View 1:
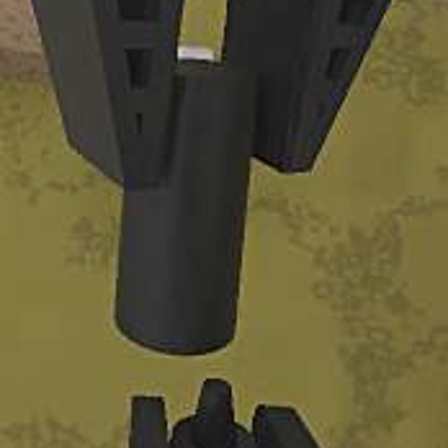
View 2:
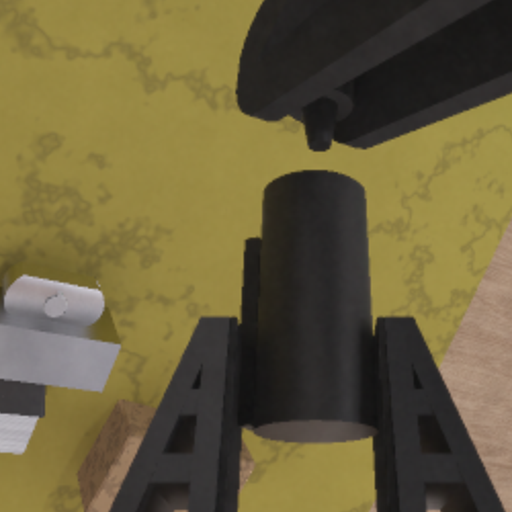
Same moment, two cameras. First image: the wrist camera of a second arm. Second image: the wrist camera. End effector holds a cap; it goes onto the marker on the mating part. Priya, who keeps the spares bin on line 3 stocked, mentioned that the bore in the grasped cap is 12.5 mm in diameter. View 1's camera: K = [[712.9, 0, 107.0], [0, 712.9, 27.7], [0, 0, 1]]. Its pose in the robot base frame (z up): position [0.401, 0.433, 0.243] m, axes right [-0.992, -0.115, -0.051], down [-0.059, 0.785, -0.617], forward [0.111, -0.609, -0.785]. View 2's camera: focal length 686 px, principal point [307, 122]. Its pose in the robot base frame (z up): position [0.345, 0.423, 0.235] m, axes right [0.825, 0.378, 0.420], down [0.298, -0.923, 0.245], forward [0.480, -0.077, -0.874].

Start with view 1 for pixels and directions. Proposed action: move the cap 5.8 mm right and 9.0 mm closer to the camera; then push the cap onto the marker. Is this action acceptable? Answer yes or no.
Yes. It's already straight, so go ahead.
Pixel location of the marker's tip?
[216, 385]
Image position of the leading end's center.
[174, 323]
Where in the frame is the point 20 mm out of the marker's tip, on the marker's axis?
[227, 222]
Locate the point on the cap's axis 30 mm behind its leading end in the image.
[192, 101]
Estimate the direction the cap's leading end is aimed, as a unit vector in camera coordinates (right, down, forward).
[-0.07, 0.99, 0.10]
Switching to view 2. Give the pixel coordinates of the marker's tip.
[319, 146]
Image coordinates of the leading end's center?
[314, 194]
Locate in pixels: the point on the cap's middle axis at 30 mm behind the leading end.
[315, 396]
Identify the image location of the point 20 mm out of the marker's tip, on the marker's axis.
[320, 279]
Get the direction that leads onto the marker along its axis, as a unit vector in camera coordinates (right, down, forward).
[0.00, -0.85, 0.53]
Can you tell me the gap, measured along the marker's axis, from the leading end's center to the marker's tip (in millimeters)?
2.6 mm
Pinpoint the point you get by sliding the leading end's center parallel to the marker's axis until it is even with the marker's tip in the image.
[314, 179]
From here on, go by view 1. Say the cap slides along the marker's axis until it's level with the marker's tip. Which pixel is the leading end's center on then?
[172, 342]
